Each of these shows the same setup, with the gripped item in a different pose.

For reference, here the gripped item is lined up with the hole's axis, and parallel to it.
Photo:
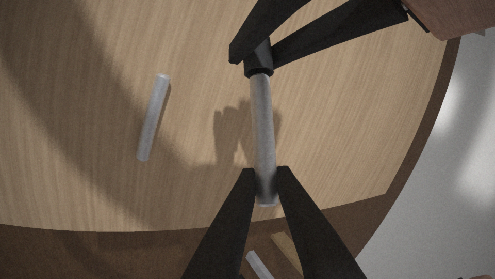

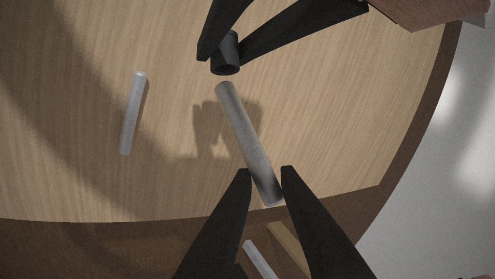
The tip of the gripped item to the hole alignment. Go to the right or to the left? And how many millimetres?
right, 2 mm
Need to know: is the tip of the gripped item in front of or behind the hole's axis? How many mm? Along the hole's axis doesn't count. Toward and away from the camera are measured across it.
in front, 1 mm
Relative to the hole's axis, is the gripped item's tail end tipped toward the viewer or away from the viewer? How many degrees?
toward, 5°
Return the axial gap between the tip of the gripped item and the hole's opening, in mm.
12 mm

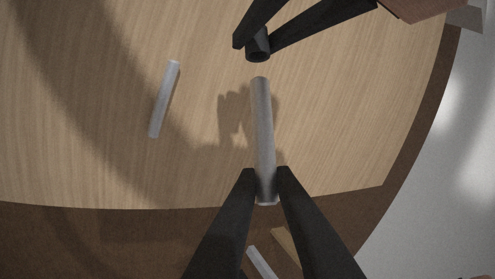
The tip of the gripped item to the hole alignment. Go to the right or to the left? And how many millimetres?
0 mm
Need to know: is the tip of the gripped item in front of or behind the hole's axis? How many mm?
in front, 17 mm
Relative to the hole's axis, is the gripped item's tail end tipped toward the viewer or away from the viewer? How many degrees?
toward, 6°
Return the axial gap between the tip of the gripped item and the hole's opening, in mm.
30 mm

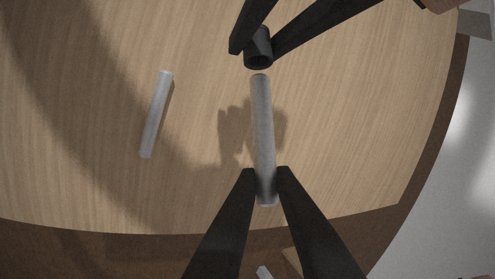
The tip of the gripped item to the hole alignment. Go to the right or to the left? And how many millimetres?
0 mm
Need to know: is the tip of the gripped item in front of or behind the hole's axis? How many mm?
behind, 3 mm
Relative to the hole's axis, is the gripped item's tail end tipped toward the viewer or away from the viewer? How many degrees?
away, 4°
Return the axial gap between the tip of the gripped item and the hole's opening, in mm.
10 mm

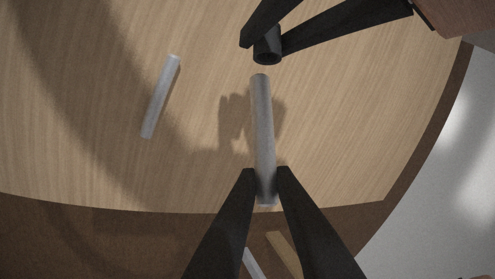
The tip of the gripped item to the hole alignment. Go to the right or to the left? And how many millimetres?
right, 6 mm
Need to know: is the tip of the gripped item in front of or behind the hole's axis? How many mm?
in front, 1 mm
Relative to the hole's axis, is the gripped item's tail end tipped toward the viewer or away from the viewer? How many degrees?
0°
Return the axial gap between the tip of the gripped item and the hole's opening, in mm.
16 mm

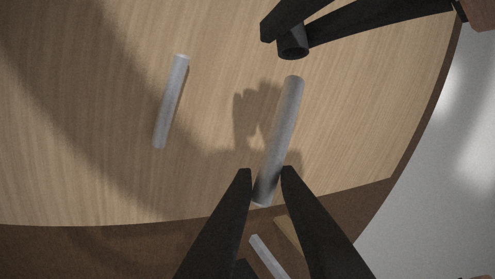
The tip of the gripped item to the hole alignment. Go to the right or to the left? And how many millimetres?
right, 1 mm
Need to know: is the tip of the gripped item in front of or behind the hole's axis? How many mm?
behind, 11 mm
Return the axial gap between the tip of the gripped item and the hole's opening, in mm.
15 mm

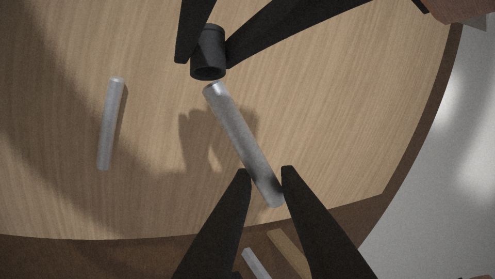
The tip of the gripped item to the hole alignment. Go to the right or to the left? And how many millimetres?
left, 2 mm
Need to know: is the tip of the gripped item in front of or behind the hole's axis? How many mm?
behind, 6 mm
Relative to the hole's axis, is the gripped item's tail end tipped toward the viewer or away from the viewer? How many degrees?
away, 15°
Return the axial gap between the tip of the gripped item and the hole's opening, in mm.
5 mm

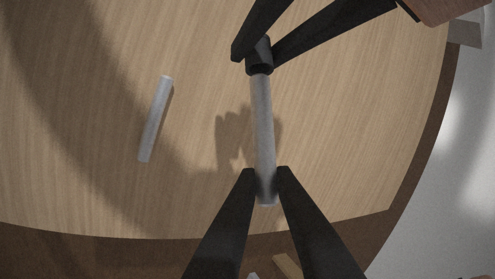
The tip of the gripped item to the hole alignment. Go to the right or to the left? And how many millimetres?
right, 1 mm
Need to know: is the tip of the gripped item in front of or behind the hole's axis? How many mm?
in front, 4 mm
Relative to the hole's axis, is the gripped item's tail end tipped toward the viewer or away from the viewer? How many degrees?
away, 6°
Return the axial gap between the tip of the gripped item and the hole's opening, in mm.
8 mm
